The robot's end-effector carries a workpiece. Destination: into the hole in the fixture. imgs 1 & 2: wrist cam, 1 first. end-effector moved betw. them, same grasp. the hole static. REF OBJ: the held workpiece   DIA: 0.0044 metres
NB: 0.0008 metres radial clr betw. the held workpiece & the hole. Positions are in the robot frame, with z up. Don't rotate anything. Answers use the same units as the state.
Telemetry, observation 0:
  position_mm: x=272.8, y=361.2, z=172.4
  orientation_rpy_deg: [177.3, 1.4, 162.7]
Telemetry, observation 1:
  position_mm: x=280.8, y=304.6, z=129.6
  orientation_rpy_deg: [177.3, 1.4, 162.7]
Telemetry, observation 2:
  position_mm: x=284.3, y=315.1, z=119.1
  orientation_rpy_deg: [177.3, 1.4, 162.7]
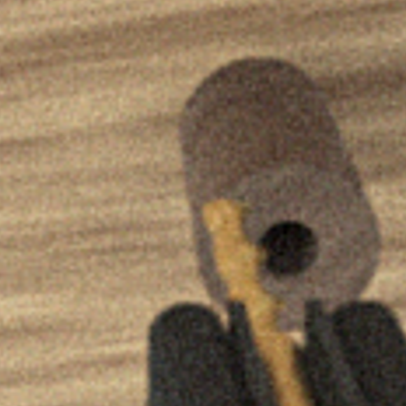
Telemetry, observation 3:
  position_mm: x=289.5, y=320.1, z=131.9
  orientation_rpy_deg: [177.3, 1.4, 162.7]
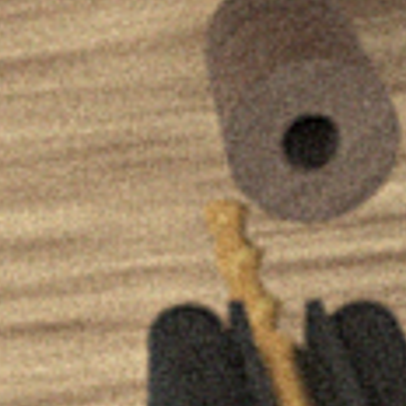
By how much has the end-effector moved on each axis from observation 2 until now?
x=5.2, y=5.0, z=12.8

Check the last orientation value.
[177.3, 1.4, 162.7]
